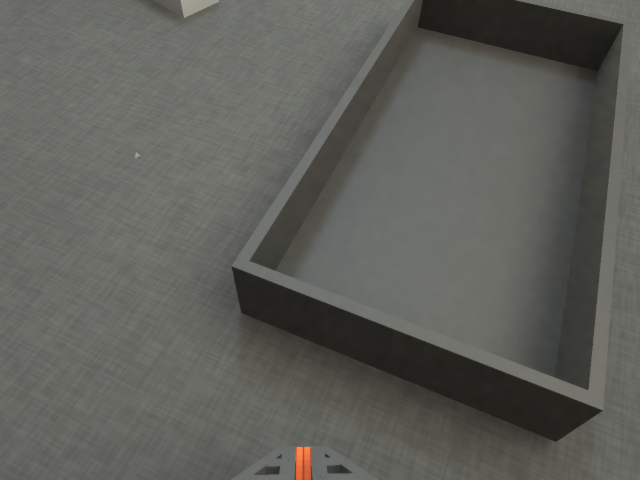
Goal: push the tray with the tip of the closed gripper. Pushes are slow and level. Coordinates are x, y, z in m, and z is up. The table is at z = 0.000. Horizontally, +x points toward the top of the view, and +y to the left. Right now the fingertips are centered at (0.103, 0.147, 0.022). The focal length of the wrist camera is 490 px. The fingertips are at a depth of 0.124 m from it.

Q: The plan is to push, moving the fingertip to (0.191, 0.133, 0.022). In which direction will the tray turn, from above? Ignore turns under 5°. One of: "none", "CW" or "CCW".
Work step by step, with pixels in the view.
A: The push goes from (303, 458) to (347, 200).
In the view, it goes mostly up.
The center of mass is at (466, 153). Projected to the push's height, it's at (474, 129).
The push's line passes left of the center of mass.
Pushing up, left of the center of mass, turns it clockwise.
Answer: CW
